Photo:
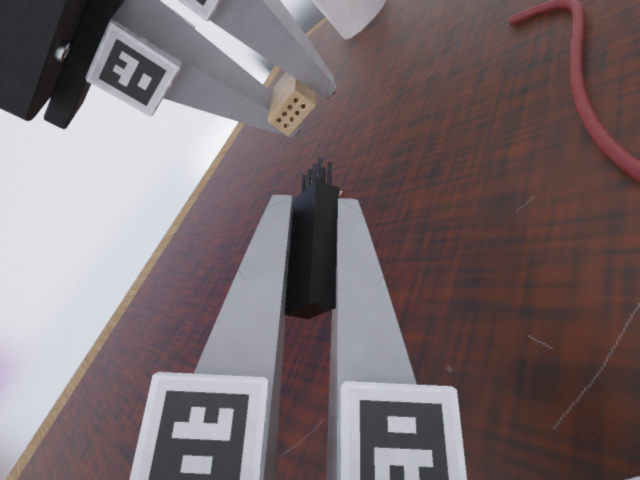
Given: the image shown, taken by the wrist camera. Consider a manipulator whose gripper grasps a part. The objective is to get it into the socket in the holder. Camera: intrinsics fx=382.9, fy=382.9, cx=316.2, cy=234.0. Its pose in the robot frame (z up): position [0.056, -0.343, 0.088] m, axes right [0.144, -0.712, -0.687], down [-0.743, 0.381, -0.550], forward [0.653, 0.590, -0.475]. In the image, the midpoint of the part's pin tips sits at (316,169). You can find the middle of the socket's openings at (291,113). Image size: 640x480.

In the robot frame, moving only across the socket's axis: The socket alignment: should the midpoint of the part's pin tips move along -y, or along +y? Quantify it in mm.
3.4 mm +y
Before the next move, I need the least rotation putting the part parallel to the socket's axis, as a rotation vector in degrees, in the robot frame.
[-3, 12, 15]
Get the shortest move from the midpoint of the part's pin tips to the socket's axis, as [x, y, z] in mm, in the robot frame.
[-0.8, 3.4, 6.6]
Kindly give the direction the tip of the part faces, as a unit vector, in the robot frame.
[0.96, -0.11, 0.25]
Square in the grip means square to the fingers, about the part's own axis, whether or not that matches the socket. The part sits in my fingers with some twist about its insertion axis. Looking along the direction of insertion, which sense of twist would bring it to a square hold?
Counterclockwise
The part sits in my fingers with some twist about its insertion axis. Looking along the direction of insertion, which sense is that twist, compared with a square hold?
Clockwise
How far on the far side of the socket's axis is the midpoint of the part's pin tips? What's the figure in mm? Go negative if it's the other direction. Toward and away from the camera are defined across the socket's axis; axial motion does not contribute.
1.9
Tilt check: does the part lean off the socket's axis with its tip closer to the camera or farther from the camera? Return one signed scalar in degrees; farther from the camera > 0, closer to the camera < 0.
-20
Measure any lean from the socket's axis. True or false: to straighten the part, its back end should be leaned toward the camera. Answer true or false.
true
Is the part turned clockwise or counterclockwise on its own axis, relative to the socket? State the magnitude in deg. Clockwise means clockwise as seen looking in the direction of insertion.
10° counterclockwise
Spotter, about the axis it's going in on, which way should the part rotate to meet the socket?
Clockwise
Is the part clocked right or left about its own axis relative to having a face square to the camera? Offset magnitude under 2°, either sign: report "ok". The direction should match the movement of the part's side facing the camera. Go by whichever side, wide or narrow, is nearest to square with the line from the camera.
right
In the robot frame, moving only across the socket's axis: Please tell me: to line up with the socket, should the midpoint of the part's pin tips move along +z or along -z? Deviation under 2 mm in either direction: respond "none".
+z
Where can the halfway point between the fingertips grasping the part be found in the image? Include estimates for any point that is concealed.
(314,204)
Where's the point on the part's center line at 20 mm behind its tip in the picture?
(312,245)
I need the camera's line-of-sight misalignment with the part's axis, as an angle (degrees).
54
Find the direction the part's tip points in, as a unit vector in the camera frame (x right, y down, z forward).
[0.04, -0.89, 0.45]
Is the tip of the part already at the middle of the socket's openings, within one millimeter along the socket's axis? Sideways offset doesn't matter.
no
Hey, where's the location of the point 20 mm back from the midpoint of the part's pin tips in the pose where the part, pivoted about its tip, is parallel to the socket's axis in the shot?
(316,226)
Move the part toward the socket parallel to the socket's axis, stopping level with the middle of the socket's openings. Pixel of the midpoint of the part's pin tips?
(316,121)
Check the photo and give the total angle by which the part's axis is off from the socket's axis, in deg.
20
